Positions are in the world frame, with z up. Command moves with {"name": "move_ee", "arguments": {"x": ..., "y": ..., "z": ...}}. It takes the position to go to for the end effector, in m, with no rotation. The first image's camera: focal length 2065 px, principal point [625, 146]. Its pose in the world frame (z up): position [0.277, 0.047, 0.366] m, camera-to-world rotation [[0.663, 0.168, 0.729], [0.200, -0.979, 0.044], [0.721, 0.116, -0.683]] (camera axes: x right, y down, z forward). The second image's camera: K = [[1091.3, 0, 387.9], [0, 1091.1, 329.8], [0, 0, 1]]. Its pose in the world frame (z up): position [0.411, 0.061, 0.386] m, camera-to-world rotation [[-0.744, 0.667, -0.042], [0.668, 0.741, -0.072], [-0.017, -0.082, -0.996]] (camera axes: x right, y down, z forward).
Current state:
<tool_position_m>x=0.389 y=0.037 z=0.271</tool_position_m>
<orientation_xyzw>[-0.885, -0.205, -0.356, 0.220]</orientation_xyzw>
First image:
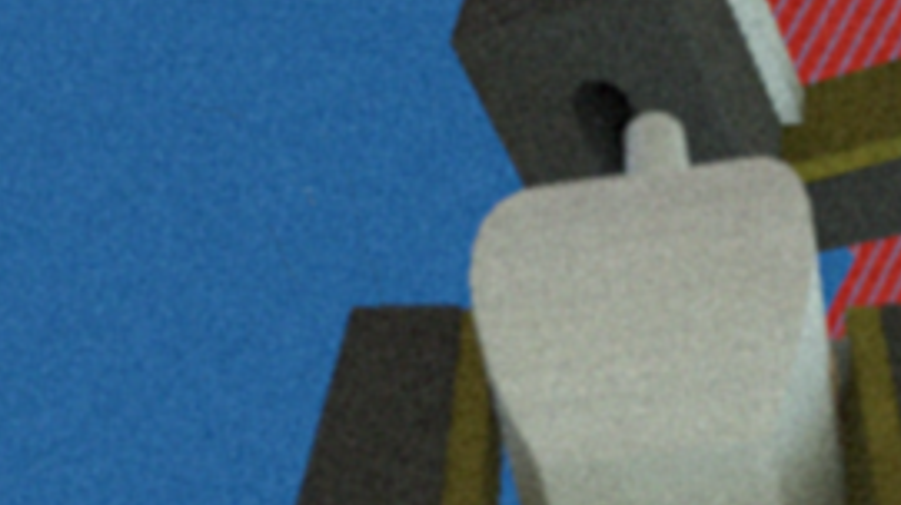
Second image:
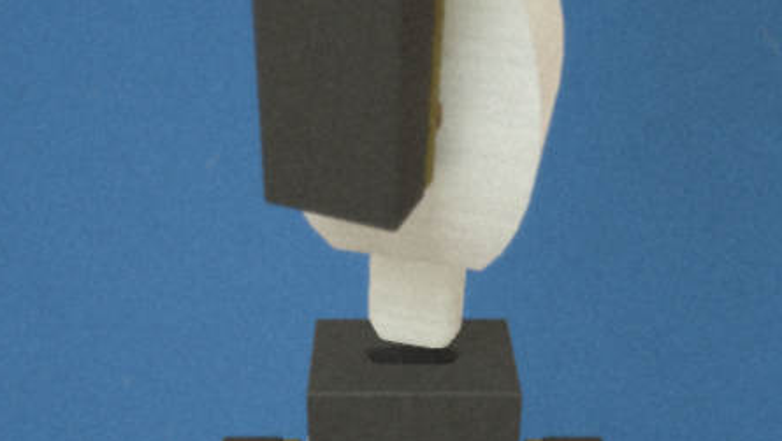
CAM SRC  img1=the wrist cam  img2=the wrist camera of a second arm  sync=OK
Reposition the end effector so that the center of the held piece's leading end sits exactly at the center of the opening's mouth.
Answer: {"name": "move_ee", "arguments": {"x": 0.390, "y": 0.038, "z": 0.264}}
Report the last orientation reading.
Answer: [-0.885, -0.205, -0.356, 0.220]
